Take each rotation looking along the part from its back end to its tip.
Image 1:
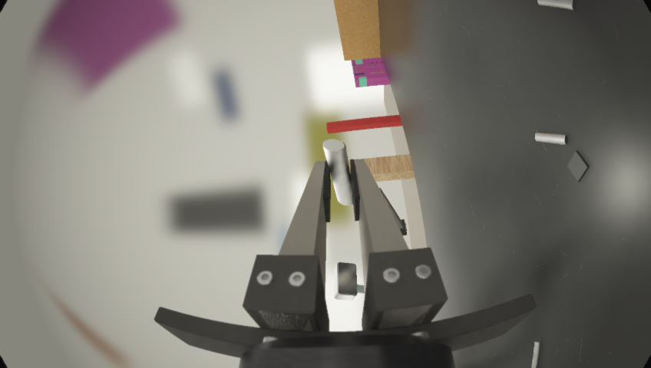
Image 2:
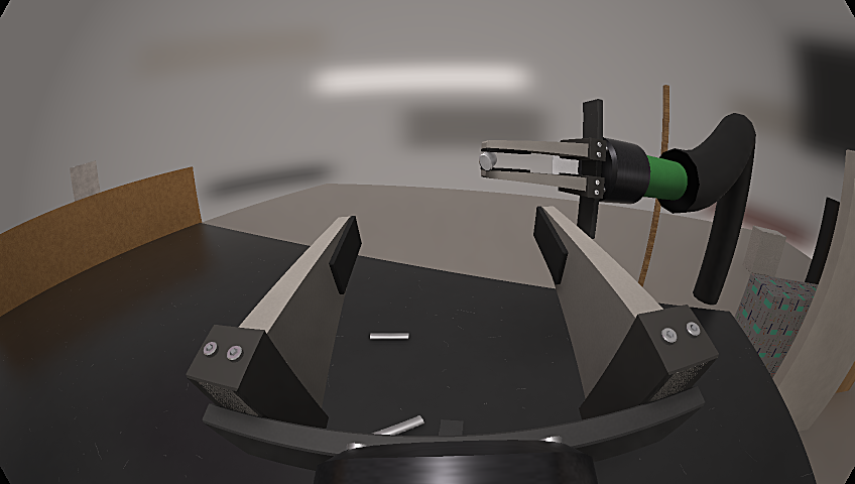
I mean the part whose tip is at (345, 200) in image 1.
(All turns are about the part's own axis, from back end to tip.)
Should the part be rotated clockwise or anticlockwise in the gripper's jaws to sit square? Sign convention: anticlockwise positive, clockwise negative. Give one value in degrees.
26

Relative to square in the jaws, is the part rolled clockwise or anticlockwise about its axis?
clockwise
